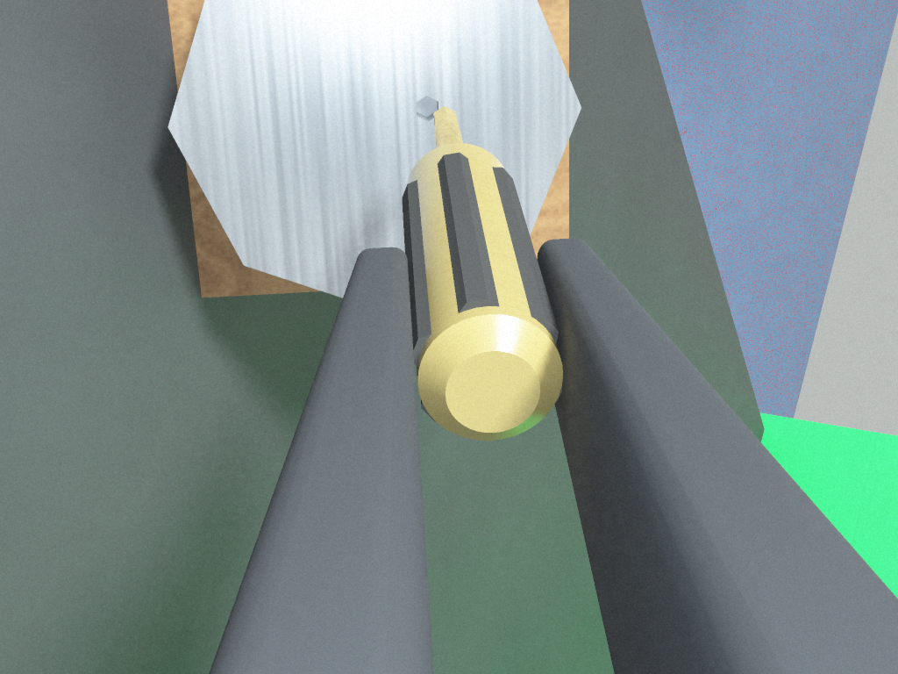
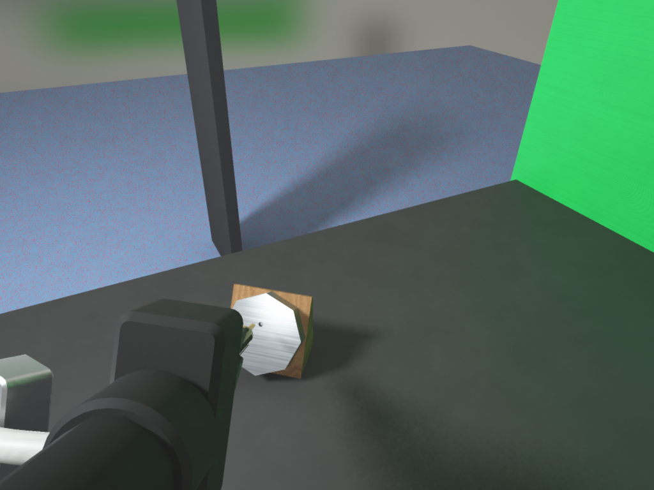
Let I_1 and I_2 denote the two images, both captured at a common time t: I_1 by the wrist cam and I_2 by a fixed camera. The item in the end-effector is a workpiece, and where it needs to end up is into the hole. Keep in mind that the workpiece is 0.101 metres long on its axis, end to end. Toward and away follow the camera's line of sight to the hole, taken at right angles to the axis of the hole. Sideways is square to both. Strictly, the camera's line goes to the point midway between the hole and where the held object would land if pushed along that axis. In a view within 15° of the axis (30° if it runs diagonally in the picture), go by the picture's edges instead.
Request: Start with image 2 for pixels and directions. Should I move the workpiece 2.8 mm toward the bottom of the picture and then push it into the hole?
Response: No. Swing the workpiece's rear end 5° toward the top of the picture and 6° further from the camera, pivoting on its tip. Then make that move, and slide it straight in.
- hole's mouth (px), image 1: (427, 108)
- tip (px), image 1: (444, 117)
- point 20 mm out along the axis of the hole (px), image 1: (432, 125)
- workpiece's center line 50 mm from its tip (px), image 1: (462, 218)
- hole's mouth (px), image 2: (260, 324)
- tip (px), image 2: (253, 325)
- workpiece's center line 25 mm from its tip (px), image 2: (247, 331)
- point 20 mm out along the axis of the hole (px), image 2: (254, 328)
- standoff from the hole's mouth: 20.3 mm
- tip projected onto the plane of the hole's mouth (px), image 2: (259, 321)
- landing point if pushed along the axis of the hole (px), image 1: (439, 101)

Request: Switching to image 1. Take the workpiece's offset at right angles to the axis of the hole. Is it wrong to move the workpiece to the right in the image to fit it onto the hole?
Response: Yes

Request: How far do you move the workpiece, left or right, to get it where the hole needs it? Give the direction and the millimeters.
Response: 2.4 mm left
